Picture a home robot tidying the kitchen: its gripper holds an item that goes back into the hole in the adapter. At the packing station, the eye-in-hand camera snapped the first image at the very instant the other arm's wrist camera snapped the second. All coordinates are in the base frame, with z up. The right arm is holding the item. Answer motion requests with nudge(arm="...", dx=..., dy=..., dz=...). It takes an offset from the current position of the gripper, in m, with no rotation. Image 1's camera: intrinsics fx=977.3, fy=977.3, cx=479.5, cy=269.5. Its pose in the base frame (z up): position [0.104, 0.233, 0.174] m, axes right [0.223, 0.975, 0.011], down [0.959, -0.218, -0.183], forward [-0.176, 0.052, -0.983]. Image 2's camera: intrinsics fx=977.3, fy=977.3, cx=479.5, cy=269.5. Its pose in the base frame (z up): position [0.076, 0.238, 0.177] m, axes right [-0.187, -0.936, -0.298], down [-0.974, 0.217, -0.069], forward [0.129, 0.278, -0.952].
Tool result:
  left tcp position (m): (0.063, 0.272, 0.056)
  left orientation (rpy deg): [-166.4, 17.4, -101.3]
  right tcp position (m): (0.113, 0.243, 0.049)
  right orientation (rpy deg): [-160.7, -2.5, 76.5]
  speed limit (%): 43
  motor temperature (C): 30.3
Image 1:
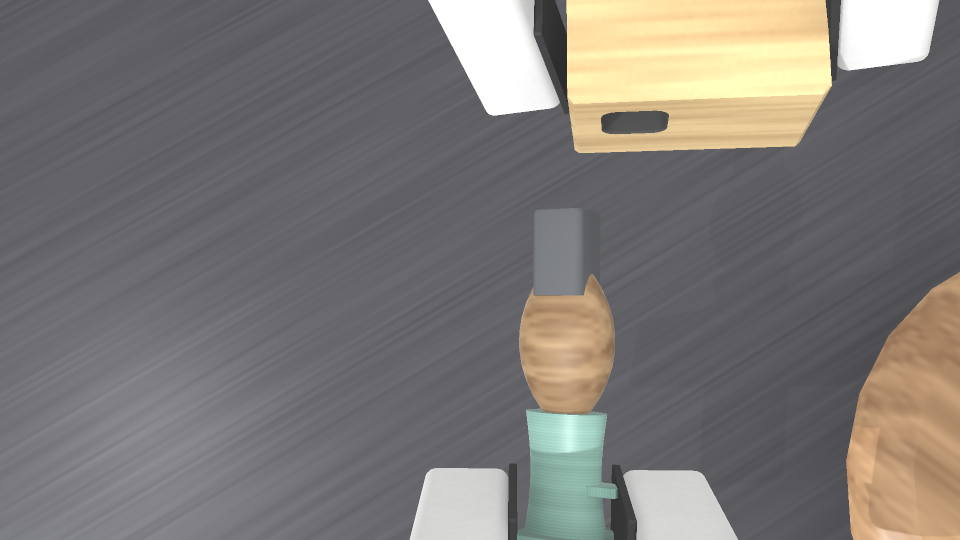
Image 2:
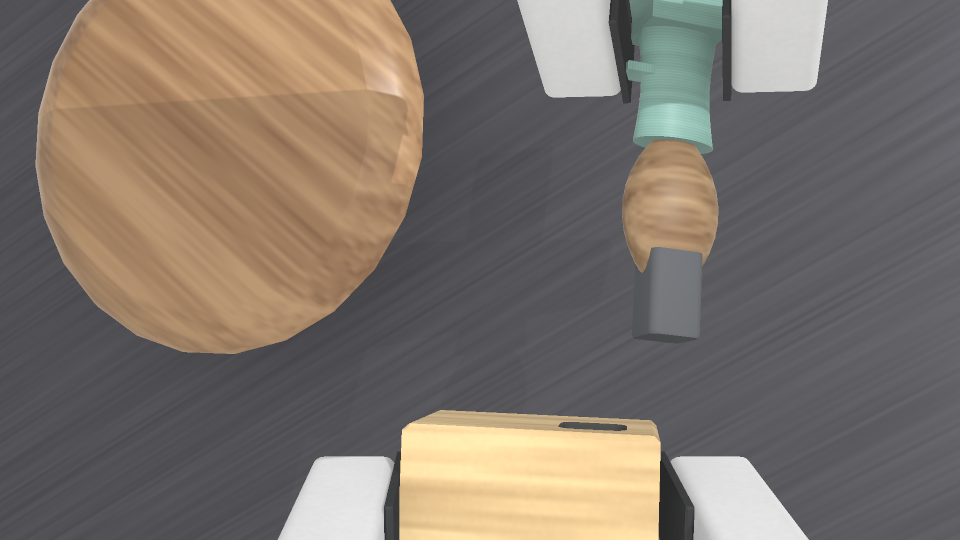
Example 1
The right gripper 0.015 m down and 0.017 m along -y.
nudge(arm="right", dx=0.000, dy=-0.017, dz=-0.015)
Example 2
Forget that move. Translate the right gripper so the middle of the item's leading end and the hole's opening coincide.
nudge(arm="right", dx=-0.009, dy=0.010, dz=0.002)
